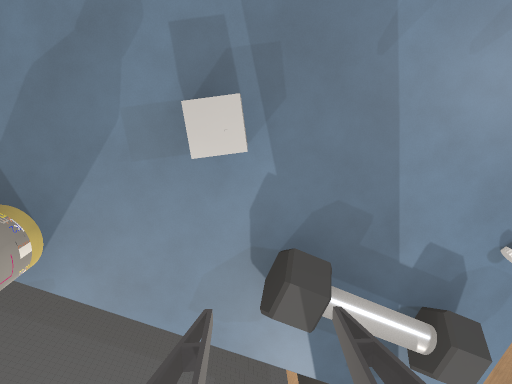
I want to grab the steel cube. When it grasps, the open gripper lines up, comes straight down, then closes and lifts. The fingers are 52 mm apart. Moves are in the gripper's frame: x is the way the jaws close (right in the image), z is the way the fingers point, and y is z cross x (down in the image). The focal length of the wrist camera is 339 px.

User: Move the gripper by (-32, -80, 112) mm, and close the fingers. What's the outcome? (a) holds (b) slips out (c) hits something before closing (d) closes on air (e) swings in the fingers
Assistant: a

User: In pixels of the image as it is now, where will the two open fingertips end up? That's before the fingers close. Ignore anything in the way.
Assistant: (177, 116) and (253, 115)

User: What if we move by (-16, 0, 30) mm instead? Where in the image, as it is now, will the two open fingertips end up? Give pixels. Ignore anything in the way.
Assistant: (187, 280) and (287, 278)

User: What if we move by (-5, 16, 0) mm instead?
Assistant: (203, 347) and (320, 344)

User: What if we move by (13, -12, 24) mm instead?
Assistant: (242, 264) and (347, 262)

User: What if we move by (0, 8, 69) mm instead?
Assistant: (223, 259) and (305, 258)

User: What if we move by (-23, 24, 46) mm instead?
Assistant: (181, 304) and (271, 302)

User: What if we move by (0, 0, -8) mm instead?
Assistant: (211, 327) and (337, 324)

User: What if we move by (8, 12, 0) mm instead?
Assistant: (231, 338) and (348, 335)

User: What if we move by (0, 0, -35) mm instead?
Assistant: (202, 381) and (358, 377)
